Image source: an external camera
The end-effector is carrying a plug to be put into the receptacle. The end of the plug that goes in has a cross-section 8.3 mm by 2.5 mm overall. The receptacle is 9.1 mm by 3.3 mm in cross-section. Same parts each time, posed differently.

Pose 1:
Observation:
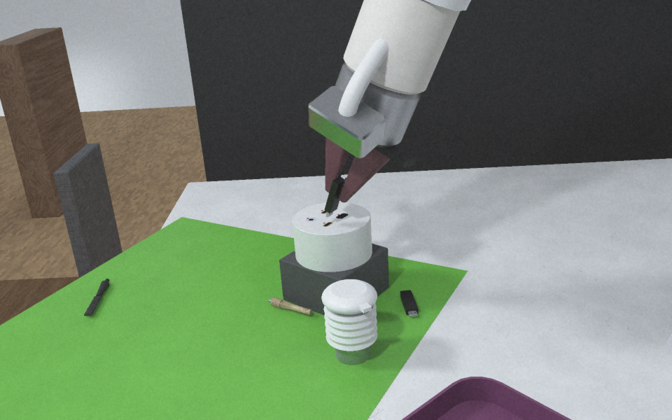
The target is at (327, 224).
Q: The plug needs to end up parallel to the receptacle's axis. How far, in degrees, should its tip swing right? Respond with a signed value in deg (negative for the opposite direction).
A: 16
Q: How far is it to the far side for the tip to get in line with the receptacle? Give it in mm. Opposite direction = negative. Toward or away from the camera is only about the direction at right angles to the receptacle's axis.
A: 2
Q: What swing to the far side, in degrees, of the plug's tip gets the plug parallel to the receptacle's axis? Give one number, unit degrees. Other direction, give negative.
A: -16

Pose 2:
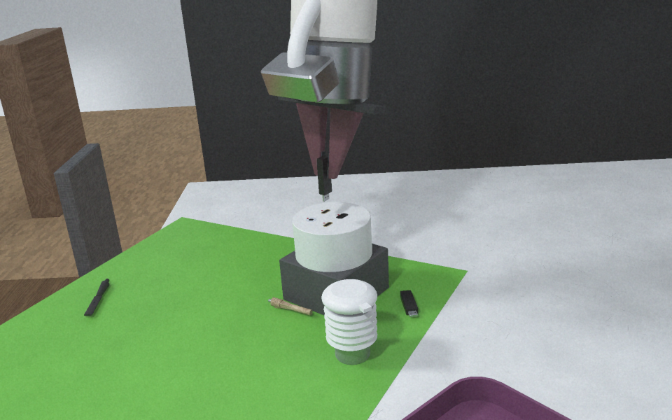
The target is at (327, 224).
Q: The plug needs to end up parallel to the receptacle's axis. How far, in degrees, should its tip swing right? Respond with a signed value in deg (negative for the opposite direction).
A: 0
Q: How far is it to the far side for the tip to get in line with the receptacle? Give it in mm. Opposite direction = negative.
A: 0
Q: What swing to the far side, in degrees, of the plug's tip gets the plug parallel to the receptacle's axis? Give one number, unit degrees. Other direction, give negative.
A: 0

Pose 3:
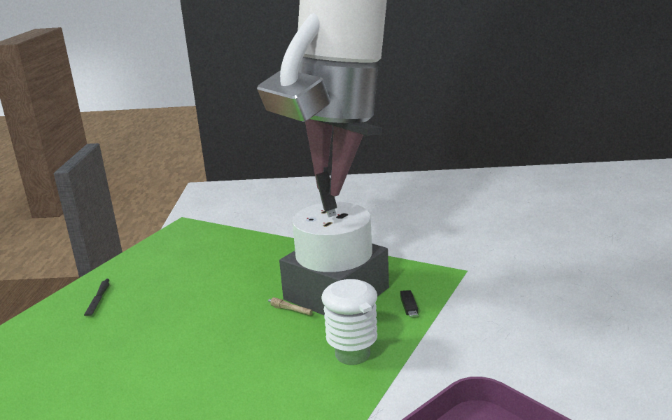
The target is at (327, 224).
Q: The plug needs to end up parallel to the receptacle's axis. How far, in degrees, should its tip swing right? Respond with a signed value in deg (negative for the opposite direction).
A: -9
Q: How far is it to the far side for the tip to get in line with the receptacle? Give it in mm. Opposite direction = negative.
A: 6
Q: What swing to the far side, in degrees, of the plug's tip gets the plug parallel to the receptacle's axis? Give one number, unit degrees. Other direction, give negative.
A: 7

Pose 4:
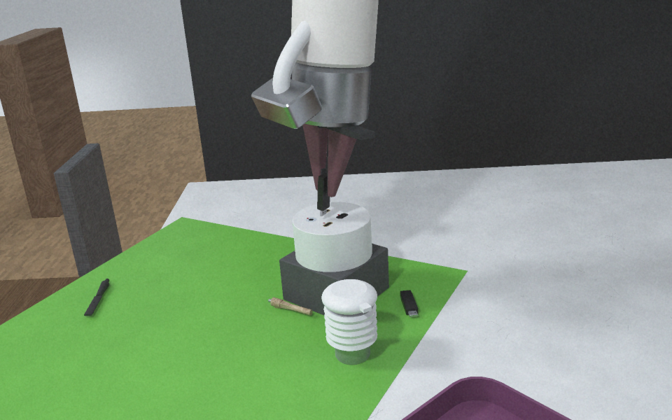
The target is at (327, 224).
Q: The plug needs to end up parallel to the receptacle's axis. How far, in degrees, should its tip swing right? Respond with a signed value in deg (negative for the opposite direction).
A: 5
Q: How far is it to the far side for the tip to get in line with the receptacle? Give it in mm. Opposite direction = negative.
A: -11
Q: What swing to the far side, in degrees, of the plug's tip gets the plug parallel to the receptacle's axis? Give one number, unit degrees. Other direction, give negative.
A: -5

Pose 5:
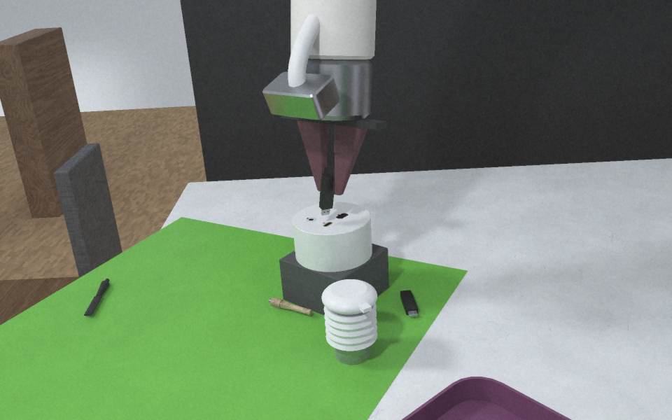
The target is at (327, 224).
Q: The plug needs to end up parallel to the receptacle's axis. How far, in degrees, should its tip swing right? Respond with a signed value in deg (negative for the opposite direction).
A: 8
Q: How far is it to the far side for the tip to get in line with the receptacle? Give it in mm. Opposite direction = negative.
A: -1
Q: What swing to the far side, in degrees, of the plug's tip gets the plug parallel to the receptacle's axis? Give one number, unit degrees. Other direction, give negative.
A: -4
